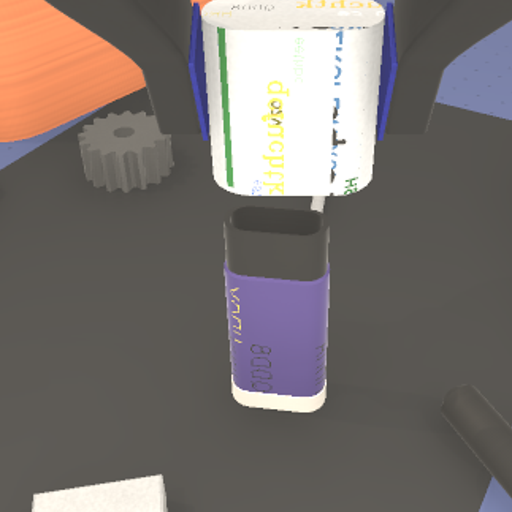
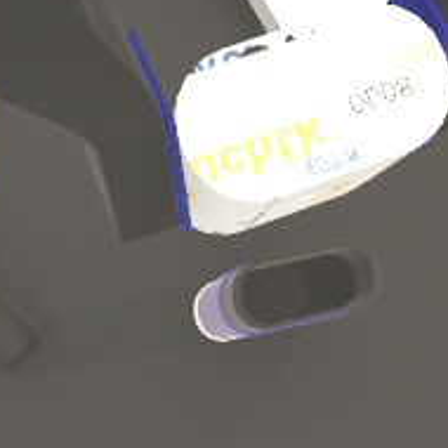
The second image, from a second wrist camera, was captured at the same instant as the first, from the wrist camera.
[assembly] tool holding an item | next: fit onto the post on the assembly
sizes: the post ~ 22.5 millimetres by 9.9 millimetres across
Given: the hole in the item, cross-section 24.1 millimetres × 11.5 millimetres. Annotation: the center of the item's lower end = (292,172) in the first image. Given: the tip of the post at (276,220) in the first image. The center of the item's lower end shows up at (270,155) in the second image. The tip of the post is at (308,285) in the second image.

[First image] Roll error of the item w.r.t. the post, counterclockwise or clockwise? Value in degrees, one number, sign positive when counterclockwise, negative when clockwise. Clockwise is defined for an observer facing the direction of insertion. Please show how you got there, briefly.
Across its leading end, its midline runs from (213,172) to (371,172)
Matched to the post, that would run from (215,166) to (371,178)
So it's rolled about 8° counterclockwise
Final answer: 8

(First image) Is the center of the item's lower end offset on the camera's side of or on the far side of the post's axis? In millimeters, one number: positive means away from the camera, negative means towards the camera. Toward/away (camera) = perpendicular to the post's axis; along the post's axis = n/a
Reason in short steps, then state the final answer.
Leading end at (292,172), post at (276,220)
Gap along the axis ≈ 23.1 mm
Pushed straight on, it lands at (292,271)
Its miss has a component of 51.5 px towards the camera
Scale that way ≈ 3.07 px/mm
Offset = 51.5 / 3.07 = 16.8 mm
Final answer: -16.8
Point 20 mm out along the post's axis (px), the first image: (274,139)
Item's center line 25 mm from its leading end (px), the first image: (293,36)
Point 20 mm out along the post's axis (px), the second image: (338,275)
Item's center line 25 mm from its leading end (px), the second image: (308,110)
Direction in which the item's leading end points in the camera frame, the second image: [-0.17, 0.04, 0.98]
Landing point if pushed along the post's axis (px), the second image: (245,185)
